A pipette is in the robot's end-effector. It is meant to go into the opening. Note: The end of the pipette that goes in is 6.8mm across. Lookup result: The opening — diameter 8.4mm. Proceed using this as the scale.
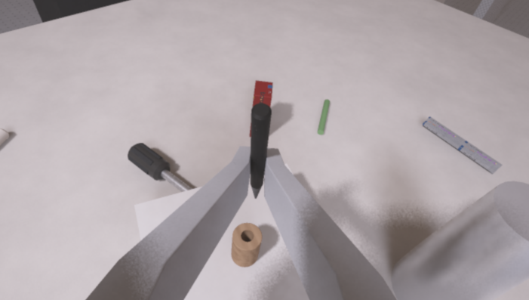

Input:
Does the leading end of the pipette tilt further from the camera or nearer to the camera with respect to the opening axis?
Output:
Further
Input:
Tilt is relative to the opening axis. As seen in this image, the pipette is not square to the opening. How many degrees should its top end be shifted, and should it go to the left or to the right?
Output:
2 degrees, to the right
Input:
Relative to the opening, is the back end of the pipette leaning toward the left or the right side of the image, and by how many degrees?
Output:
Toward the left side, 2 degrees
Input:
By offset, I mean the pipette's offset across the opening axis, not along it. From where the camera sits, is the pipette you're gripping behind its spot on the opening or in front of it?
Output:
Behind
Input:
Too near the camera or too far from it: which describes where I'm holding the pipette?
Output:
Too far from it.
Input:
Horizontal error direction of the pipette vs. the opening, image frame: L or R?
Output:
R
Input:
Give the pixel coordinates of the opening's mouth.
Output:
[247, 235]
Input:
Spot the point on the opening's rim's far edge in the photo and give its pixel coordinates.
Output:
[248, 230]
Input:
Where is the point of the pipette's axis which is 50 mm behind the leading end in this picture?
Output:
[257, 163]
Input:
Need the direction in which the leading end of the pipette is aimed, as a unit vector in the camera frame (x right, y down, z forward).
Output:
[-0.04, 0.45, 0.89]
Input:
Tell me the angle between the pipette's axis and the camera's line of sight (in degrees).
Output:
19 degrees
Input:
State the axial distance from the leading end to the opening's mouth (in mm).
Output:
23.4 mm
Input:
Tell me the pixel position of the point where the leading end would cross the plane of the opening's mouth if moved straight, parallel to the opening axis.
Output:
[252, 216]
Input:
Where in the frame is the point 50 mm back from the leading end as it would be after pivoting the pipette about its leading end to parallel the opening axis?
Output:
[264, 142]
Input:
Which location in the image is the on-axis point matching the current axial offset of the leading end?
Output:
[250, 217]
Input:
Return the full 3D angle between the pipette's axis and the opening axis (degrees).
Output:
15 degrees
